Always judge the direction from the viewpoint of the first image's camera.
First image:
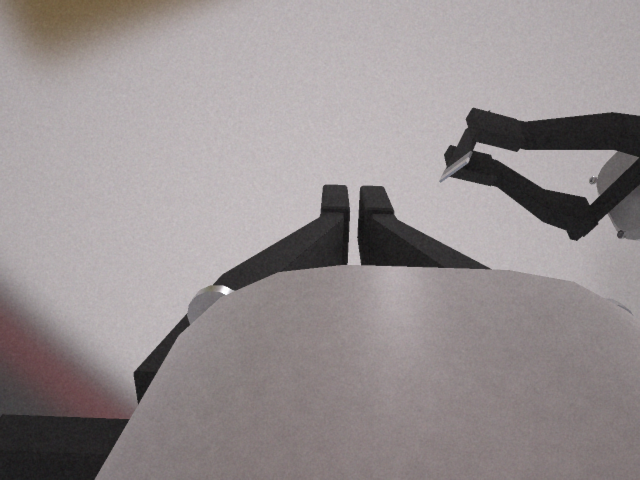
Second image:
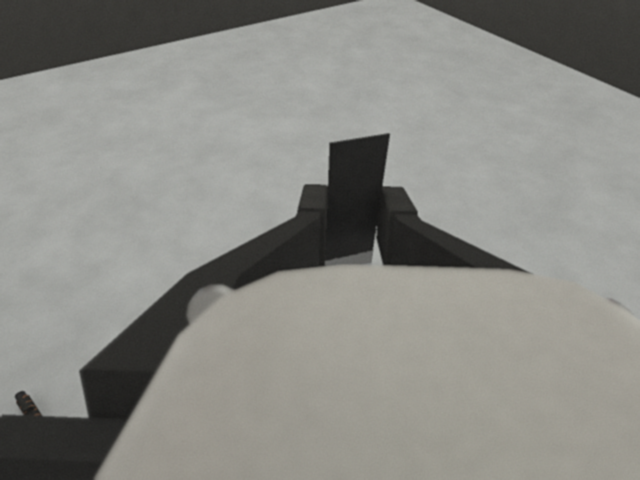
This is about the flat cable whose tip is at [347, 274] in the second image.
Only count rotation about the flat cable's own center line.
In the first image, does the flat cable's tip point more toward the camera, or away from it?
Toward

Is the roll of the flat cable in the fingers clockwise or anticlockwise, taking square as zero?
Clockwise

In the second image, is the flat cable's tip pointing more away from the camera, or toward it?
Away

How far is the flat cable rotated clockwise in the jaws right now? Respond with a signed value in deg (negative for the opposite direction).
19
